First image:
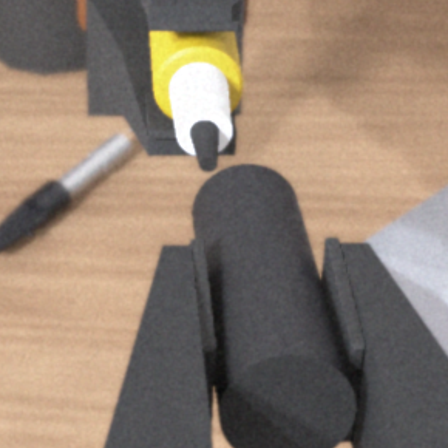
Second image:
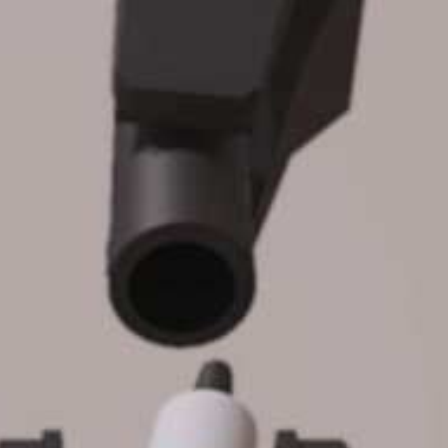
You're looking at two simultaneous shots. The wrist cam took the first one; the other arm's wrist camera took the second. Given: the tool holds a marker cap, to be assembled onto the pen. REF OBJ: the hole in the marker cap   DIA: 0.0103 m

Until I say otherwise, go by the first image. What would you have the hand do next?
Tilt the marker cap's tail end 6° away from the viewer, pivoting on its leading end. Move the marker cap 4.1 mm to the left and 4.1 mm away from the viewer. Then push it straight on.
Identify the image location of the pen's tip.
(208, 164)
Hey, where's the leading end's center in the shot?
(245, 211)
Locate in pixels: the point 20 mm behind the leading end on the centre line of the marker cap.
(261, 289)
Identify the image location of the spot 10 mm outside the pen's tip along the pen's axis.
(213, 202)
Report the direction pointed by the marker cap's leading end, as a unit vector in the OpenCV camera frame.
[-0.07, -0.47, 0.88]
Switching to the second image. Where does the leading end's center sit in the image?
(181, 288)
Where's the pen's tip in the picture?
(216, 372)
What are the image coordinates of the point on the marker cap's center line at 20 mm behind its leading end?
(179, 188)
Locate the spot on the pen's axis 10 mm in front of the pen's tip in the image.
(226, 312)
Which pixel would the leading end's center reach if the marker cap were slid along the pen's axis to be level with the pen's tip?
(159, 399)
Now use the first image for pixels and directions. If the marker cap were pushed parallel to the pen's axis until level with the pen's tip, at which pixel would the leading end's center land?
(233, 136)
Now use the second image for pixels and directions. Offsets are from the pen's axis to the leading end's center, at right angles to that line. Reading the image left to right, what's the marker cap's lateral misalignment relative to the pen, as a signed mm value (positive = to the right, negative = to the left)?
-4.4 mm
